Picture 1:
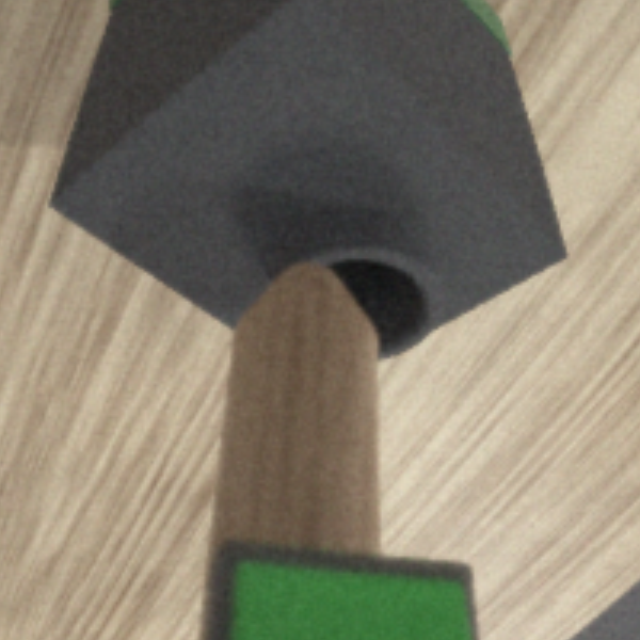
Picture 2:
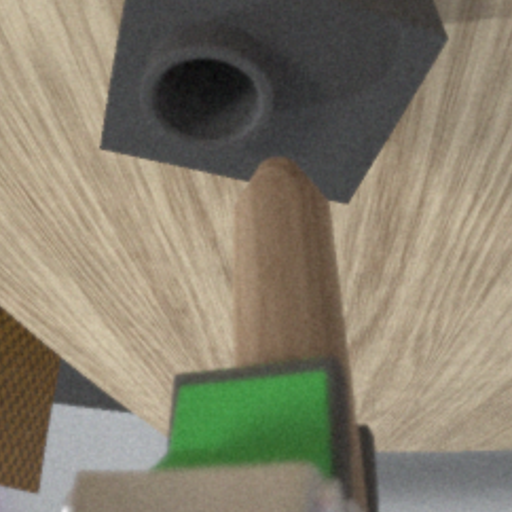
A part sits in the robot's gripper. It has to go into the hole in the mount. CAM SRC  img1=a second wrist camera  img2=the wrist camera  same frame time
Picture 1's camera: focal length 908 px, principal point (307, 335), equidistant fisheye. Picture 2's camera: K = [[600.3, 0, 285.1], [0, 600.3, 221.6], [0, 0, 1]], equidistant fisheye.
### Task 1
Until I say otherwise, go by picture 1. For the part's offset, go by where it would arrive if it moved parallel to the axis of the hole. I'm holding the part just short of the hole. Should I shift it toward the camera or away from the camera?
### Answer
I should shift it away from the camera.
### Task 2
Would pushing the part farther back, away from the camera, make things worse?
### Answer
No
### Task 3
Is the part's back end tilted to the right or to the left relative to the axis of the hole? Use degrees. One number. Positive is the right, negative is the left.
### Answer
-2
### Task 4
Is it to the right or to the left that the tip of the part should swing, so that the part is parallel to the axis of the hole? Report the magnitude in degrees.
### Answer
2 degrees left
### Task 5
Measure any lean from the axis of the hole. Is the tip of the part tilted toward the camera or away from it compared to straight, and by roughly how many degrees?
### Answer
Away from the camera, 3°
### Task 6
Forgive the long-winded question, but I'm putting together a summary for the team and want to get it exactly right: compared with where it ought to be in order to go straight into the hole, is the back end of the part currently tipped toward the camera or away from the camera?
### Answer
Toward
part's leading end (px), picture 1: (308, 284)
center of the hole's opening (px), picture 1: (356, 310)
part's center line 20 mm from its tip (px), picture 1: (302, 400)
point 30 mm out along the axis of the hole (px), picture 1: (363, 477)
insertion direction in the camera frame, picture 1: [0.00, -0.77, 0.64]
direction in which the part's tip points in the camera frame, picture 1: [0.04, -0.73, 0.68]
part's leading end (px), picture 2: (278, 171)
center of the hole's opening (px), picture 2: (206, 103)
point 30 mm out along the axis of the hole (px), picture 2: (190, 218)
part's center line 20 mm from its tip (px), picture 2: (284, 253)
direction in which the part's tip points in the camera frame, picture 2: [-0.06, -0.78, 0.62]
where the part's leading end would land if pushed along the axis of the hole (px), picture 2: (278, 139)
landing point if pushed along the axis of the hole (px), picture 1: (308, 237)
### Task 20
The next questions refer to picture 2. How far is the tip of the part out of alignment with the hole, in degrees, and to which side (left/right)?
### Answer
3 degrees, left
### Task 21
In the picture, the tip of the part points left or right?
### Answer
left
